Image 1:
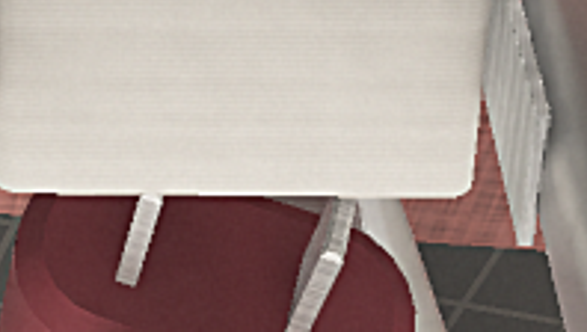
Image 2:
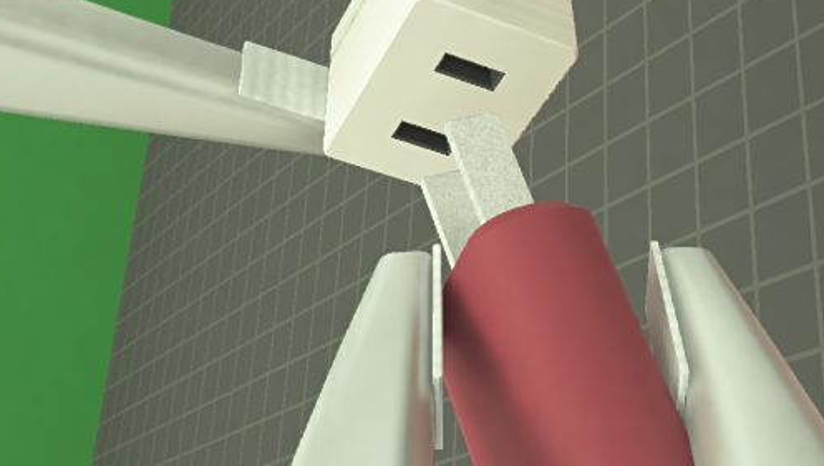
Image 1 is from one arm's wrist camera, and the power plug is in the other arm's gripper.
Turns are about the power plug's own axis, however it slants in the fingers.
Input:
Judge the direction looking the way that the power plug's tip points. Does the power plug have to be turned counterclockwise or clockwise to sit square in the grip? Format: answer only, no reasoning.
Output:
counterclockwise
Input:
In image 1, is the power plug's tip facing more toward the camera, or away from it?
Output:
toward
